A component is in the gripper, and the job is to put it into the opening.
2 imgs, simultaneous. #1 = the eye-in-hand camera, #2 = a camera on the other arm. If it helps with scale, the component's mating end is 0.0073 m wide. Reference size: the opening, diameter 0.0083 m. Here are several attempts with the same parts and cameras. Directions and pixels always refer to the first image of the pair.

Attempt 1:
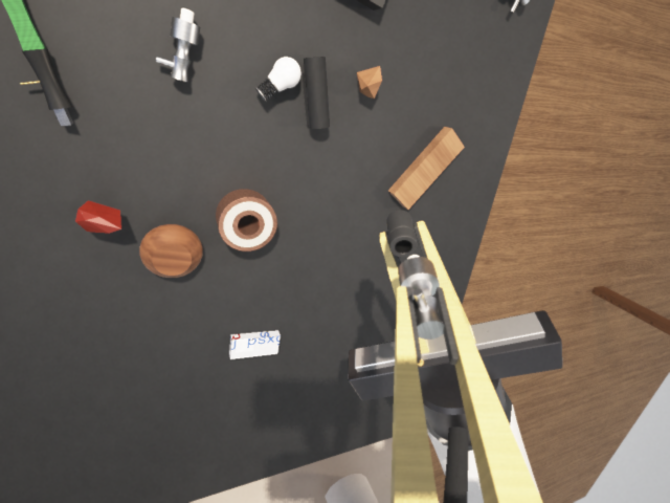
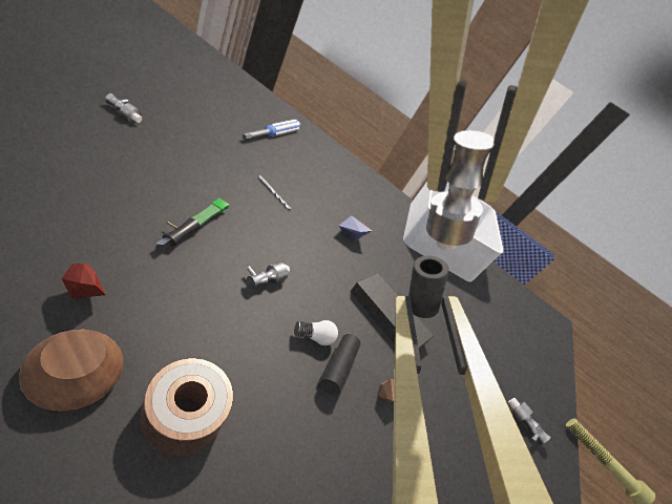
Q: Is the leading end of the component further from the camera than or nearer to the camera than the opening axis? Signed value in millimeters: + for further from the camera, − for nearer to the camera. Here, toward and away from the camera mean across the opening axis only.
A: -0.3
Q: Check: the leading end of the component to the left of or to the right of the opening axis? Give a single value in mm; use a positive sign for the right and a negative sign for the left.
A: +3.7
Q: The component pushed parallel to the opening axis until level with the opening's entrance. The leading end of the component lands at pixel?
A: (411,245)
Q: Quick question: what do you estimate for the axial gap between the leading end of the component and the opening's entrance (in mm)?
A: 11.5 mm

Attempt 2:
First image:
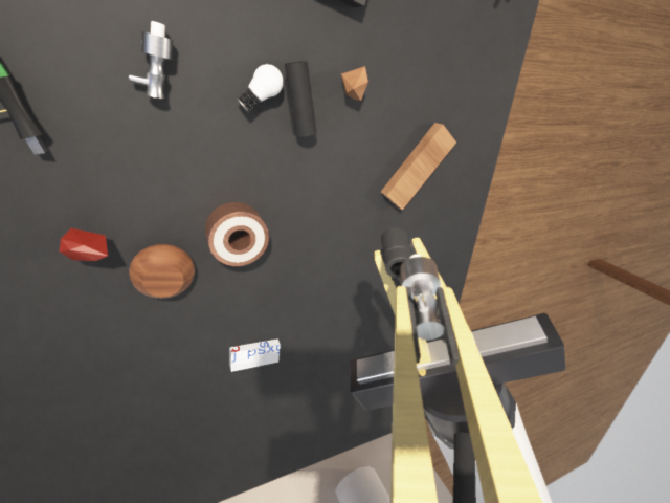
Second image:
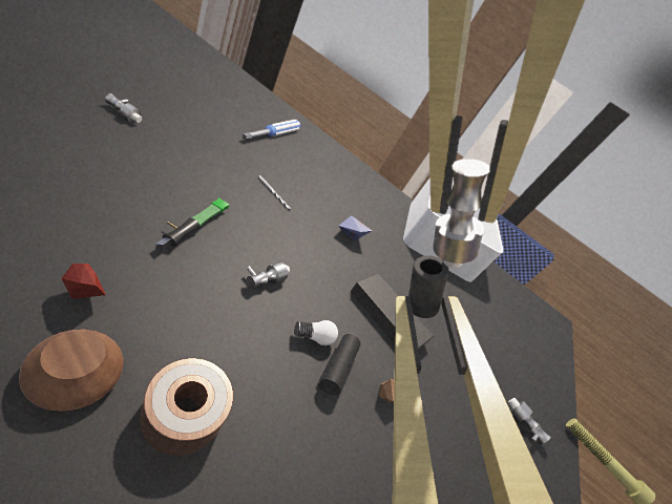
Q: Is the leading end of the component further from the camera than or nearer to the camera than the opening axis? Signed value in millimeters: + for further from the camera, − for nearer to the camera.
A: -3.6
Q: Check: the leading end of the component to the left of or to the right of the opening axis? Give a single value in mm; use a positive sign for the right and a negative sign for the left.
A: +8.3
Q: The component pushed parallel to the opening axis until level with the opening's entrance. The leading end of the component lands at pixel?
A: (416,259)
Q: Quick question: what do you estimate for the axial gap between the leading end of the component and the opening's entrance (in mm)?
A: 0.3 mm

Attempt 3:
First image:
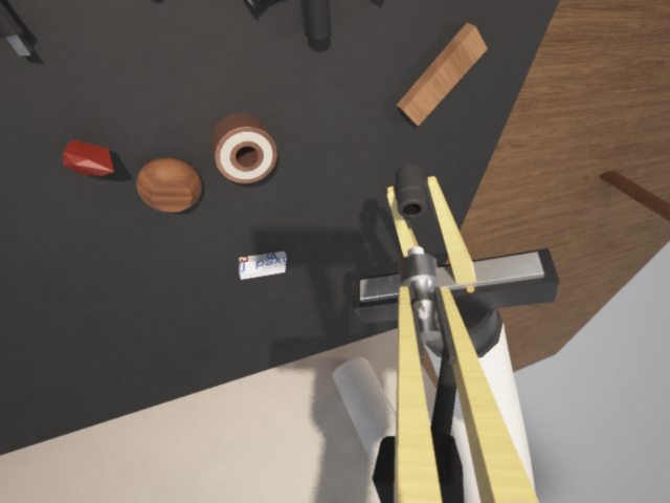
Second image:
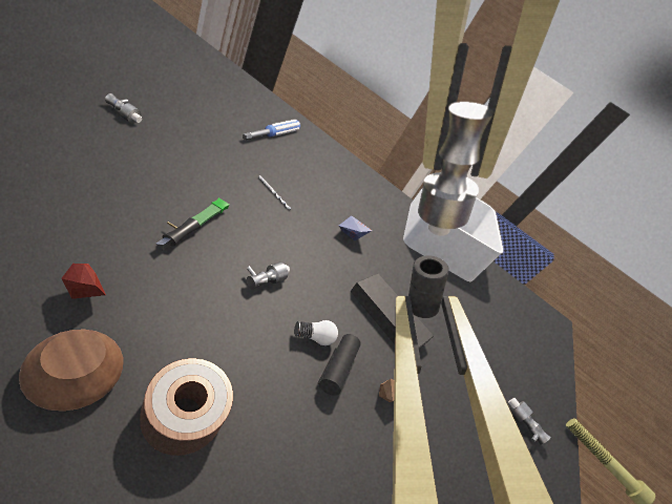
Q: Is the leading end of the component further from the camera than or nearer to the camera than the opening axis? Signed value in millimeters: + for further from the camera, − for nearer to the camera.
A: +3.7
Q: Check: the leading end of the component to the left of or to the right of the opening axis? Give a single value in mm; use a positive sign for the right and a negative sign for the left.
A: -0.3
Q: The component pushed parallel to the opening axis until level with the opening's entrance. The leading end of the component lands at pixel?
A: (411,214)
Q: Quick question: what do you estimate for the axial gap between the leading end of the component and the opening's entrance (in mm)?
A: 20.8 mm

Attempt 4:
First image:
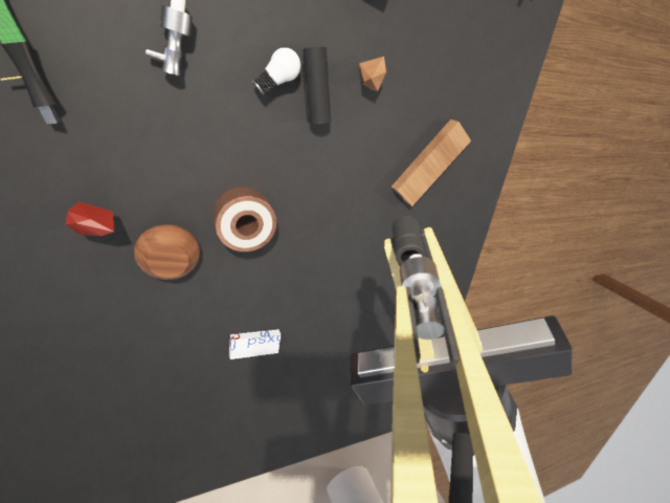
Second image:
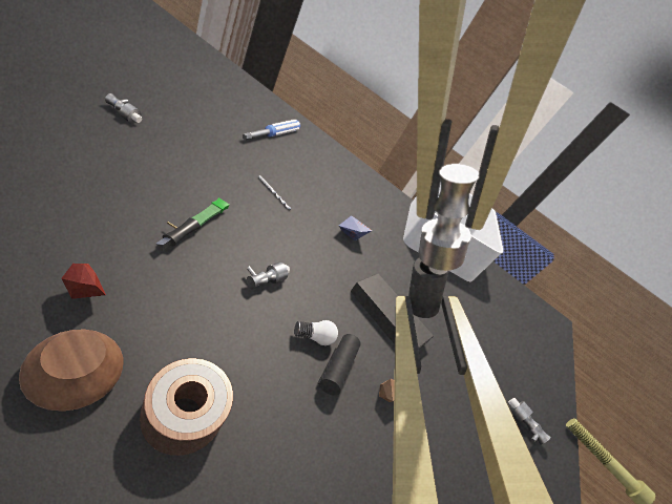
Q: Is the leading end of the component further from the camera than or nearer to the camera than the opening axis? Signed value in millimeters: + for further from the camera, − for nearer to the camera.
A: +1.6
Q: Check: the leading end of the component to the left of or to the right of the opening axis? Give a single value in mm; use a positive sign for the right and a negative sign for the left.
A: +2.5
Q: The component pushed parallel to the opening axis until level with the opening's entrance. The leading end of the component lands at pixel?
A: (416,258)
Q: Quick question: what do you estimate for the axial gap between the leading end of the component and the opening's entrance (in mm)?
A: 1.1 mm

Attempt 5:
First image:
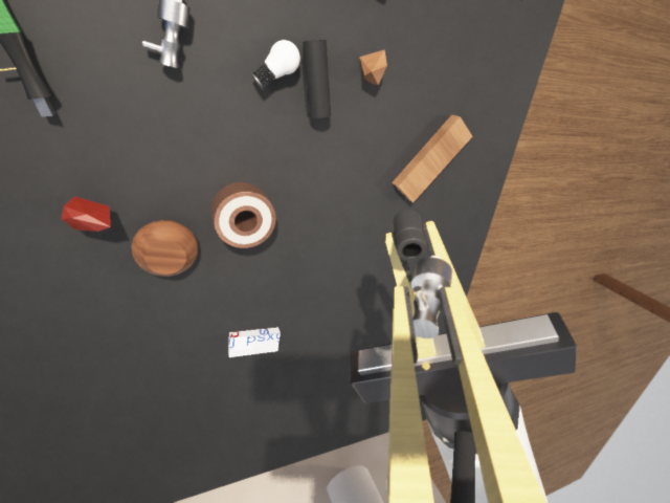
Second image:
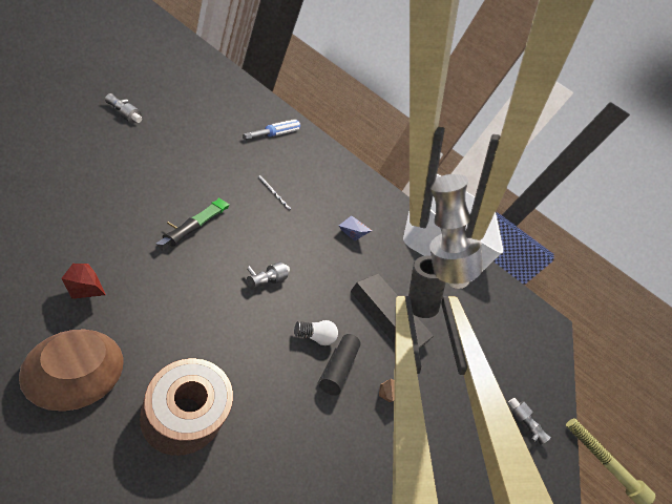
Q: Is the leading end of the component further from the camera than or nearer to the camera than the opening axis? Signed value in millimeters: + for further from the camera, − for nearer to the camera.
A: +8.5
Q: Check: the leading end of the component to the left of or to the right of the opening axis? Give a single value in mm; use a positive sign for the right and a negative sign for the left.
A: +9.1
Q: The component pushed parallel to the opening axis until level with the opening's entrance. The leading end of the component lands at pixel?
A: (434,260)
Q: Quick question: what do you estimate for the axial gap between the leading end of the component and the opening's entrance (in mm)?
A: 1.1 mm

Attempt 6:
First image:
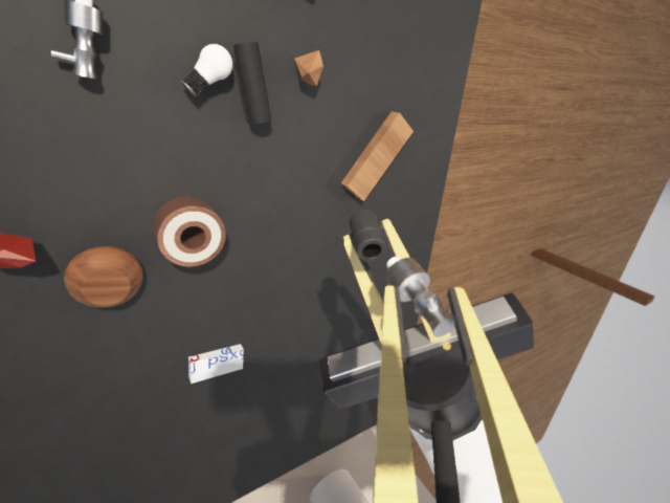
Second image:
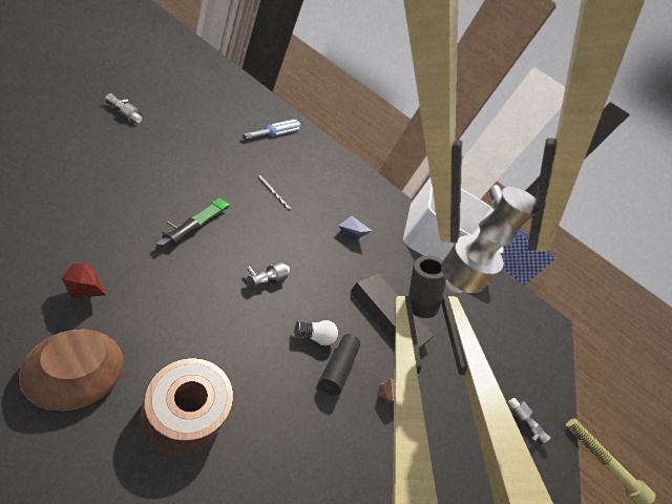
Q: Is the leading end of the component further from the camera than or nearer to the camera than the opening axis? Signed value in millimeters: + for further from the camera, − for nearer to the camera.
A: +10.2
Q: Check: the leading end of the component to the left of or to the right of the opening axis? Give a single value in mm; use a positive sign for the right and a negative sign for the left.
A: +7.4
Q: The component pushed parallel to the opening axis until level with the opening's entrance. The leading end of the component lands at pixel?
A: (392,261)
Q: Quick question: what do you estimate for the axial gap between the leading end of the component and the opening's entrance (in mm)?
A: 1.1 mm
